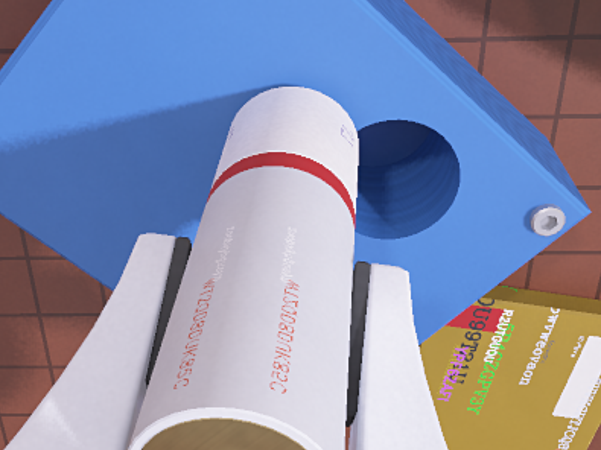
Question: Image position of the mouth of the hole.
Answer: (391, 182)
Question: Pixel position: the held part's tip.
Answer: (292, 146)
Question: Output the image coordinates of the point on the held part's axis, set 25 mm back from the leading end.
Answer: (277, 231)
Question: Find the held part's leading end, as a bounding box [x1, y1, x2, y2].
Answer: [228, 85, 358, 201]
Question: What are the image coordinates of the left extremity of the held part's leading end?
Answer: (229, 152)
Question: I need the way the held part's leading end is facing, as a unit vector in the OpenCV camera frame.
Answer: [0.14, -0.58, 0.80]
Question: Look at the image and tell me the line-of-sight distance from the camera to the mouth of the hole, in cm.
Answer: 14.5 cm
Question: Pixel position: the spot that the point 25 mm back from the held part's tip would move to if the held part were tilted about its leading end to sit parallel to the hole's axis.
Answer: (294, 226)
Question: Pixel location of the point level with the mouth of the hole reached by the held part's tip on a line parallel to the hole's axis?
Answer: (292, 143)
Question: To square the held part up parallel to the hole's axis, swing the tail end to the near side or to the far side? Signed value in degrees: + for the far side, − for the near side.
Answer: -1.3
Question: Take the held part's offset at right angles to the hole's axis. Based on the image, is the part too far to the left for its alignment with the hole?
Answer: Yes
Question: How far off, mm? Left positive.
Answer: 15.1 mm
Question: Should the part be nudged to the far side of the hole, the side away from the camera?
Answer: Yes
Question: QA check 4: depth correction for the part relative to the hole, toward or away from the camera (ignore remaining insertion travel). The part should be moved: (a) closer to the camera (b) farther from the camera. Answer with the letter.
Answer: b
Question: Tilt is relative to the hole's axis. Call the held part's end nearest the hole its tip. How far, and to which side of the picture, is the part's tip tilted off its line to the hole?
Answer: 5.6° to the right
